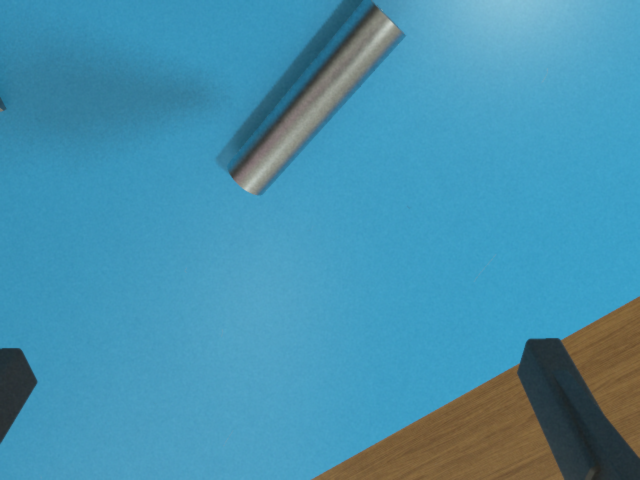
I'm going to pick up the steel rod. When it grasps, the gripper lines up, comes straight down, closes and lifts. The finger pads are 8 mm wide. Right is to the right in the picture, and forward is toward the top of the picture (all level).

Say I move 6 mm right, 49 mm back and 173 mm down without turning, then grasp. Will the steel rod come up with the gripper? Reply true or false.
false
